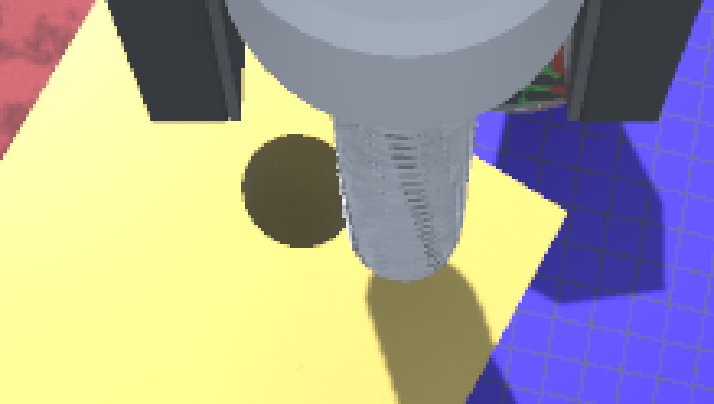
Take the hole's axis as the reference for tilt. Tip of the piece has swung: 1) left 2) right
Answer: 2

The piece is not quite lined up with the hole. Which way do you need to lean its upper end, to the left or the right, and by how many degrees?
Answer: To the right, 8°

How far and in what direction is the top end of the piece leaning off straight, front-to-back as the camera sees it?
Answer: 4° toward the camera

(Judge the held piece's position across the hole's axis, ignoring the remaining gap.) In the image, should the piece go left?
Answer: Yes

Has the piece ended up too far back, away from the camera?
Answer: No
